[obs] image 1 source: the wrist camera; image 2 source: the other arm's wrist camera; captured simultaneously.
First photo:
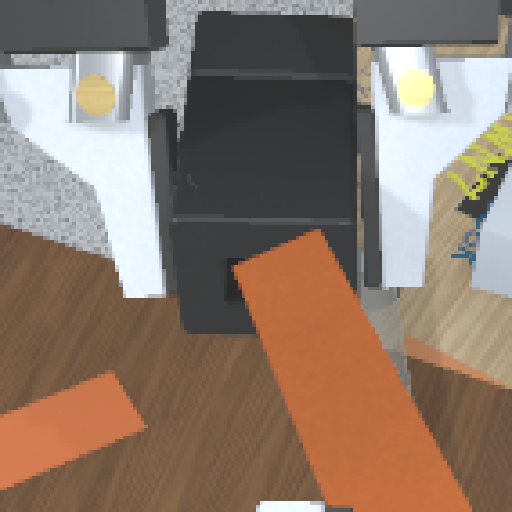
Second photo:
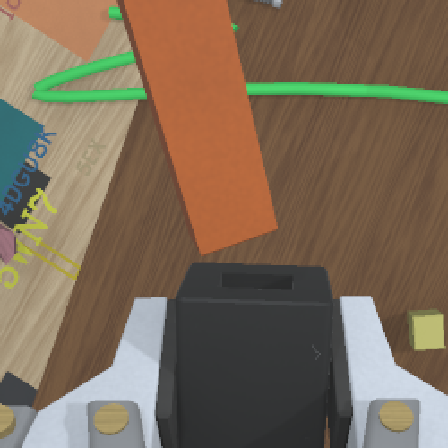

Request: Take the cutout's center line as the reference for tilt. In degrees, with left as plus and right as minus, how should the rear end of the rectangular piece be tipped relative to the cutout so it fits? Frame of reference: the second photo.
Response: -14°
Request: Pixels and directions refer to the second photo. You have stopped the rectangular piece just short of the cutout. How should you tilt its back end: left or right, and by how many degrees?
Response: Right, 14°
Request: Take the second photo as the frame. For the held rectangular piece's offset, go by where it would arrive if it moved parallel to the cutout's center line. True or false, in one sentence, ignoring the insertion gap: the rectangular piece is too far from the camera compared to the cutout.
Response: False, it is not too far from the camera.
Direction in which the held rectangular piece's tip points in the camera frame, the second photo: [0.20, 0.81, 0.55]
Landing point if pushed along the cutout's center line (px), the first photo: (288, 220)
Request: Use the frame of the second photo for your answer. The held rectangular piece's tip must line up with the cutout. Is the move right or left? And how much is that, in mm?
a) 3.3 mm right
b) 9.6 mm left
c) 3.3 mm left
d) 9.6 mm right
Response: a
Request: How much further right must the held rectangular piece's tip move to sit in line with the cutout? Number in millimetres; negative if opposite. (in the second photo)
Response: 3.3
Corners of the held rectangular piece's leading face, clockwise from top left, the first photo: (231, 265), (318, 227), (338, 275), (254, 313)
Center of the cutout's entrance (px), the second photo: (256, 280)
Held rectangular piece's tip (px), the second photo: (233, 234)
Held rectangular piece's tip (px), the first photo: (286, 270)
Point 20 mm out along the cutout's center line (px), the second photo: (259, 144)
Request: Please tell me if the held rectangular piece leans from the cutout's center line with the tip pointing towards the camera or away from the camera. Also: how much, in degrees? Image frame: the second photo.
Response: Away, 14°
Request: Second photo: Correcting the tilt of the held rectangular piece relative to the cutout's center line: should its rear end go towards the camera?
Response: No
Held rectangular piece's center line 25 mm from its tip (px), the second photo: (181, 40)
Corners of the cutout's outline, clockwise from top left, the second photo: (221, 272), (292, 275), (293, 289), (217, 286)
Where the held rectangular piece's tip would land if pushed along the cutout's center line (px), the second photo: (232, 300)
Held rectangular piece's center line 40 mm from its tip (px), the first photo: (370, 451)
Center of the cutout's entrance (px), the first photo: (267, 281)
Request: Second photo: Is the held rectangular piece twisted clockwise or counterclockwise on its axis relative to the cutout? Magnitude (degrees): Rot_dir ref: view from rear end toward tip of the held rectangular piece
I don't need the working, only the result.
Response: Counterclockwise, 19°
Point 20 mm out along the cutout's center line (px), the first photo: (261, 394)
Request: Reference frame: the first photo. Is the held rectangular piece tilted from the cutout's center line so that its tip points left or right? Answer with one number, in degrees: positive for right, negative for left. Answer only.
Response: -12
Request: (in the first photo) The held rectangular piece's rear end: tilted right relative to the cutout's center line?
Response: Yes
